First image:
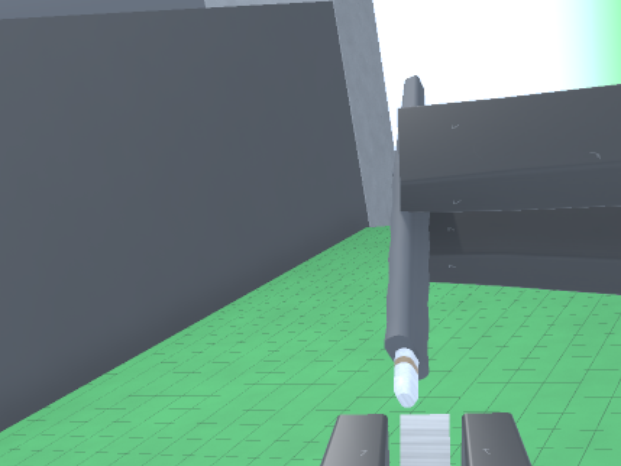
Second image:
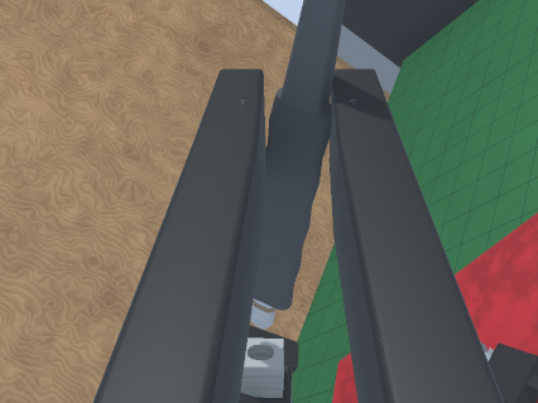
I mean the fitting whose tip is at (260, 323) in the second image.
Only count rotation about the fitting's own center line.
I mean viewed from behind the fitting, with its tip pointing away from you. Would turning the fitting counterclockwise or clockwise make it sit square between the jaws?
Counterclockwise
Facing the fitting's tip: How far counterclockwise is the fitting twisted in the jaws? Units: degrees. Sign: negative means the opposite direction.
25.2
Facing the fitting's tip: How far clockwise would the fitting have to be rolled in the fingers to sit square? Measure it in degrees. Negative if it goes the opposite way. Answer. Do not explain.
25.2
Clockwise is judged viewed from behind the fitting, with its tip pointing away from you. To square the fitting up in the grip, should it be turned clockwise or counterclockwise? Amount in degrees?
Counterclockwise, 25.2°
